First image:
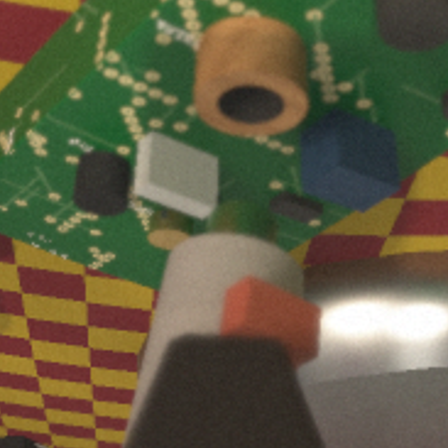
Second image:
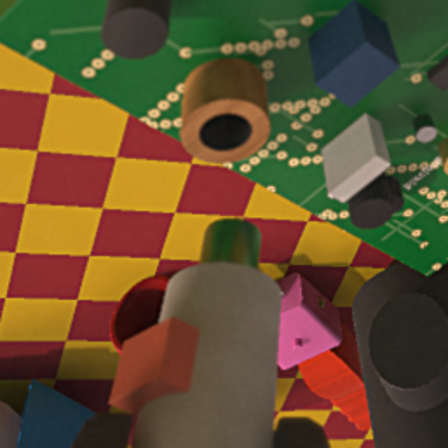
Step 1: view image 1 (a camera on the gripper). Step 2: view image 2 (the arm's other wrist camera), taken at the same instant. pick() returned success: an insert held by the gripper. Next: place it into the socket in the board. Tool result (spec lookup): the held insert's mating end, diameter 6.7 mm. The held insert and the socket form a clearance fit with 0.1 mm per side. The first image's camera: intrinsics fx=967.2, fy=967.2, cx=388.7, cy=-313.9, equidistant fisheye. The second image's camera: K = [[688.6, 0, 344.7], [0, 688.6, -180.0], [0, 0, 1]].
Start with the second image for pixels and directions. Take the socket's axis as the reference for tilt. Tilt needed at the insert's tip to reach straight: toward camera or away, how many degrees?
Away, 5°

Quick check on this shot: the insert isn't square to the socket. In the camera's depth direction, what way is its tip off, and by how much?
Toward the camera, 5°

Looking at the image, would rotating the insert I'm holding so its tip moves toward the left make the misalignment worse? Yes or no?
No

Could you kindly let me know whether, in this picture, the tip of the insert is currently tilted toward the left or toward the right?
The tip is tilted toward the right.

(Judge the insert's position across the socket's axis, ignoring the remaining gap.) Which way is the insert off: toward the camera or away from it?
Away from the camera, 0.7 mm.

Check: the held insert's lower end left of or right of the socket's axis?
right

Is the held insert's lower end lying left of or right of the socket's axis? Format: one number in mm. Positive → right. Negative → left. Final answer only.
0.7
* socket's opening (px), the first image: (250, 105)
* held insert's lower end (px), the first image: (244, 221)
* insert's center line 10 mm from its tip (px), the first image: (230, 303)
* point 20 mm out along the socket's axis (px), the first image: (250, 272)
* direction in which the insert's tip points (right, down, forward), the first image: [0.01, -0.34, 0.94]
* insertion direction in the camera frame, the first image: [-0.09, -0.48, 0.87]
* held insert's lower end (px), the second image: (233, 233)
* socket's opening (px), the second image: (225, 132)
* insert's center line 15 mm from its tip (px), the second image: (211, 388)
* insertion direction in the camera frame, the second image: [-0.17, -0.42, 0.89]
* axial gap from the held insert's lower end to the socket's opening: 13.8 mm
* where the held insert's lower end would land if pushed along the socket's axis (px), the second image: (231, 135)
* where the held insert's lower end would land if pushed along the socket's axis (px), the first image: (245, 109)
